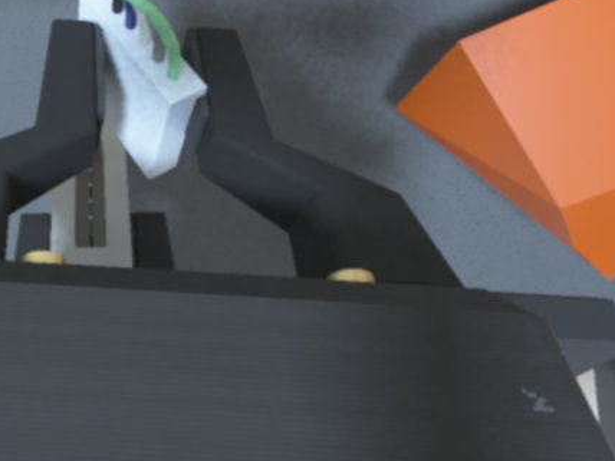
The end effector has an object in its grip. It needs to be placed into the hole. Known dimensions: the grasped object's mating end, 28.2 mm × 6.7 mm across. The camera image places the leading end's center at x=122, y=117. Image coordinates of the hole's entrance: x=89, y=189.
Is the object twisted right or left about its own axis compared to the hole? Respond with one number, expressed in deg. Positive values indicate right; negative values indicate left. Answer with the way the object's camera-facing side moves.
31
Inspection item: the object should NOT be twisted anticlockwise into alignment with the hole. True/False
True
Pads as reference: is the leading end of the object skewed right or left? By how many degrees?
2° right
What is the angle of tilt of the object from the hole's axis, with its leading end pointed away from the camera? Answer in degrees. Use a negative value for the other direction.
4
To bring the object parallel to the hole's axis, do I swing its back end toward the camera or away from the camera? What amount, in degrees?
4° away
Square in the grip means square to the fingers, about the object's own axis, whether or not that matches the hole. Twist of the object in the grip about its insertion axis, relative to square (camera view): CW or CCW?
CCW
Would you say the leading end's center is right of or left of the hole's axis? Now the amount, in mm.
7.7 mm right
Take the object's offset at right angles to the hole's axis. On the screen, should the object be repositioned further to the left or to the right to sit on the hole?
It should be repositioned further to the left.
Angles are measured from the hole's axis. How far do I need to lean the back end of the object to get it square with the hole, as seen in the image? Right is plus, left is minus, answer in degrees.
-6°
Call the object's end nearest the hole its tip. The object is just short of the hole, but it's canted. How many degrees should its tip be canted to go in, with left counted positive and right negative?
-6°
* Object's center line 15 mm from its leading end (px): x=130, y=73
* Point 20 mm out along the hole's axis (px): x=86, y=139
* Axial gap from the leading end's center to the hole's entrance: 27.0 mm
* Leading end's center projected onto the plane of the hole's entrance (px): x=123, y=189
